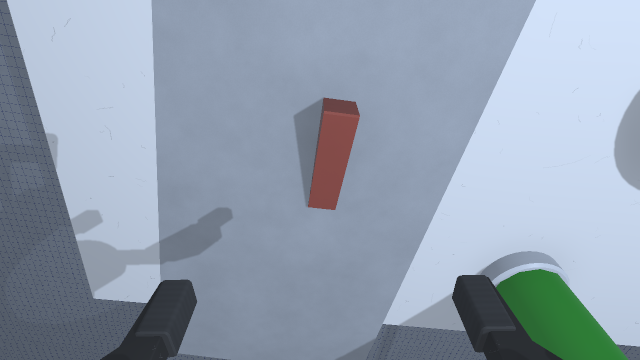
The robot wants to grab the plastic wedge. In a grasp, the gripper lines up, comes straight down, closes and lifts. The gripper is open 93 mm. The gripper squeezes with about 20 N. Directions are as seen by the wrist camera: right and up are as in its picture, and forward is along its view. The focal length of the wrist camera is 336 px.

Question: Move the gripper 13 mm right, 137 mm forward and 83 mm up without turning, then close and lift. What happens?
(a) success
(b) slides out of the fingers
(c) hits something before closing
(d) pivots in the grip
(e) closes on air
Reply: a
